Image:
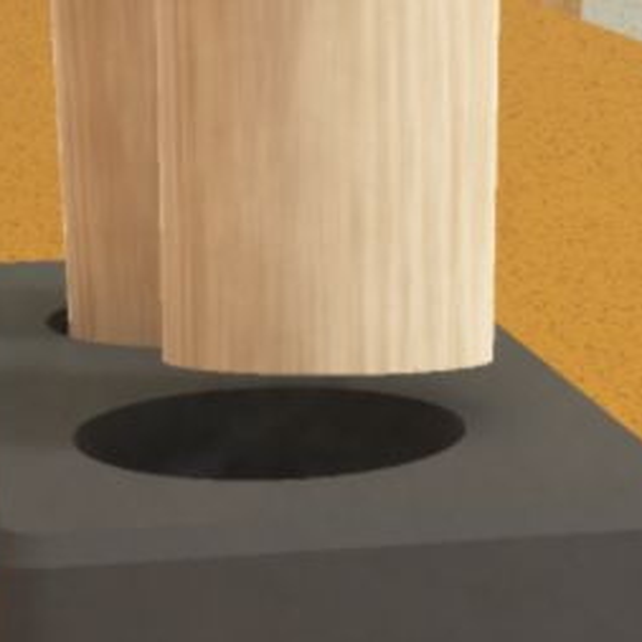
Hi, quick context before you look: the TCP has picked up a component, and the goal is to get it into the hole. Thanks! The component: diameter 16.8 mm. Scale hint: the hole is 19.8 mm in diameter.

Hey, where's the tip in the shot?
(327,358)

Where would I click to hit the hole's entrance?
(269,430)

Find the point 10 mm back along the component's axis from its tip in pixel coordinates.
(327,156)

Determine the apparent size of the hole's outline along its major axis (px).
393

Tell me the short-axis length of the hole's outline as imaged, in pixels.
94

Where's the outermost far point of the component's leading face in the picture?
(324,343)

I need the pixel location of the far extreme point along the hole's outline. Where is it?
(270,387)

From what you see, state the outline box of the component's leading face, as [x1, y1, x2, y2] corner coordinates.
[162, 343, 491, 374]

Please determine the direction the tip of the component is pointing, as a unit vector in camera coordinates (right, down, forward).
[0.00, 0.97, 0.24]

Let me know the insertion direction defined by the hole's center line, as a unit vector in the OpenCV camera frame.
[0.02, 0.94, 0.34]

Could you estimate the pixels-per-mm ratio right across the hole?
19.9

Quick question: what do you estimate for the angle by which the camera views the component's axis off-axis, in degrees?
85

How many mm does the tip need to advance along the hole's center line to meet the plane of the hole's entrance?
3.0 mm

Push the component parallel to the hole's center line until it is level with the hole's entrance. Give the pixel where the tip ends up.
(328,415)

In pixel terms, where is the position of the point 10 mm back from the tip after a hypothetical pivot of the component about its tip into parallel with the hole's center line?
(323,157)

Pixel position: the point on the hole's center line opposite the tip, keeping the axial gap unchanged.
(267,371)

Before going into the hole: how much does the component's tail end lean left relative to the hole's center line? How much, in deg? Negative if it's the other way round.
-1

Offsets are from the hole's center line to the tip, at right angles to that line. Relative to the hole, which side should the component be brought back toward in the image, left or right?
Left

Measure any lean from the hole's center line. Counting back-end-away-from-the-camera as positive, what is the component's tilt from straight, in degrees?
6 degrees

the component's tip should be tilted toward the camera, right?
no

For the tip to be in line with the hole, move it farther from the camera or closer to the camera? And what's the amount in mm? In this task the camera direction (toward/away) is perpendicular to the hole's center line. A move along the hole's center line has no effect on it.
2.8 mm closer

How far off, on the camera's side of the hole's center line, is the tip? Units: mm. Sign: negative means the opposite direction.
-2.8

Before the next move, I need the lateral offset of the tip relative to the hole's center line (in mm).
4.1
